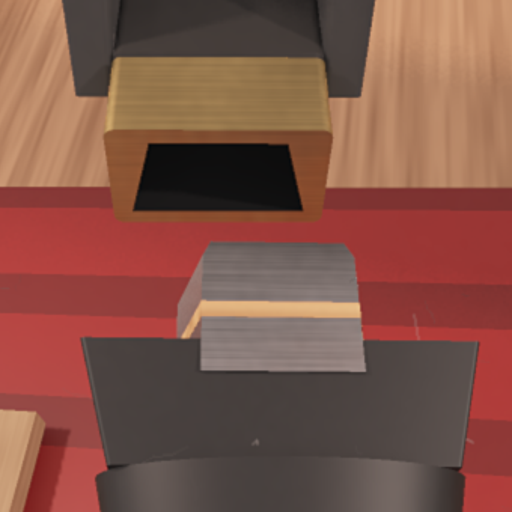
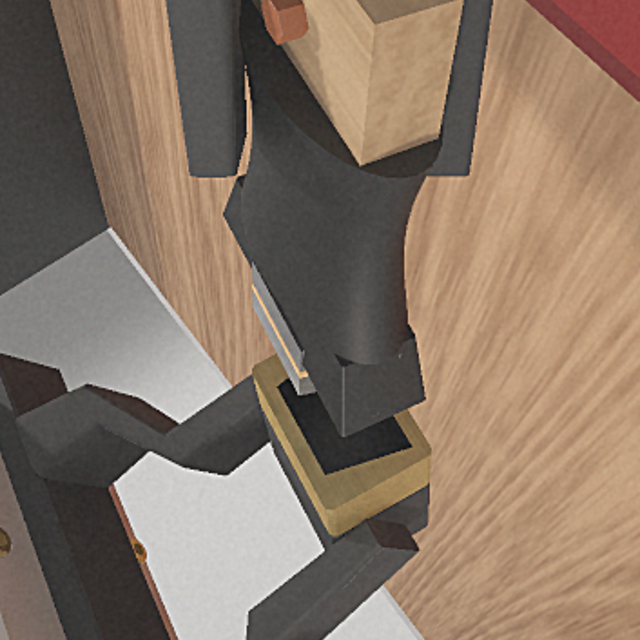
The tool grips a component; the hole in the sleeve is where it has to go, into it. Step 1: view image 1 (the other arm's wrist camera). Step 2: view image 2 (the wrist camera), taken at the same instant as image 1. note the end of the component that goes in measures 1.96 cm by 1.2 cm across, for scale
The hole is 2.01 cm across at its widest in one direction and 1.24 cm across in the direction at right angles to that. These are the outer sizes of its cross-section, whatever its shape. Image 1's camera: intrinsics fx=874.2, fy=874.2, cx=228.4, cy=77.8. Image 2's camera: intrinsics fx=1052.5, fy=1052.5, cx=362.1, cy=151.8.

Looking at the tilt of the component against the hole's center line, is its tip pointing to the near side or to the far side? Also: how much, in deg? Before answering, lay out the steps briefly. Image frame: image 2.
If it were straight, the component would be seen about 28° from end-on
It's seen about 31° from end-on
Its rear end leans 31 - 28 = 3° to the far side, so its tip points to the near side
Answer: 3° to the near side
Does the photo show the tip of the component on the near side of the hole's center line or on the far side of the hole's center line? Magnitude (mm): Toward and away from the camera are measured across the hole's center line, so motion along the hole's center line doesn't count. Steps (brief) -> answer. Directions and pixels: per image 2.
Image 2: tip at [315, 340], hole at [339, 409]
Image 1: tip at [272, 266], hole at [218, 178]
Let g be the gap along the axis, d the offset away from image 2's camera, and s the offset to the right in image 2
s ≈ -1.9 mm
In image 2 it looks 9.4 mm out along the axis: 0.41 g + 0.91 d + 0.01 s = 9.4
In image 1 it looks 8.9 mm out along the axis: 0.79 g + 0.21 d + 0.57 s = 8.9
Solving: g = 11.2 mm, d = 5.3 mm
Answer: 5.3 mm to the far side
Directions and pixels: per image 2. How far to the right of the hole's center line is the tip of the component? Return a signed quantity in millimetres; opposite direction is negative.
-1.9
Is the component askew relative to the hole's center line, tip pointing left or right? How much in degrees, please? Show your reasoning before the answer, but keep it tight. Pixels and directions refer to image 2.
Tip at [315, 340]
50 mm back along its center line: [332, 82]
If it were straight, that would be at [278, 103]
The difference has a component of 56.2 px right
At about 10.05 px/mm, that's 56.2 / 10.05 = 5.6 mm
Its rear end leans asin(5.6 / 50) = 6° that way, so its tip points left
Answer: 6° left
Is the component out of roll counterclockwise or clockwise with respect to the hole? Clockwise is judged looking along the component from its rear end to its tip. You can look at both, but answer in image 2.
clockwise
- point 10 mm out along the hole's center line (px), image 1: [218, 255]
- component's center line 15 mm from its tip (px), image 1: [278, 415]
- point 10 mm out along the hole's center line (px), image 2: [334, 378]
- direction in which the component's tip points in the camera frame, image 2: [-0.07, 0.65, 0.75]
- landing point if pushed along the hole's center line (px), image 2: [321, 376]
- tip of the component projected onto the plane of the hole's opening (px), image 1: [268, 179]
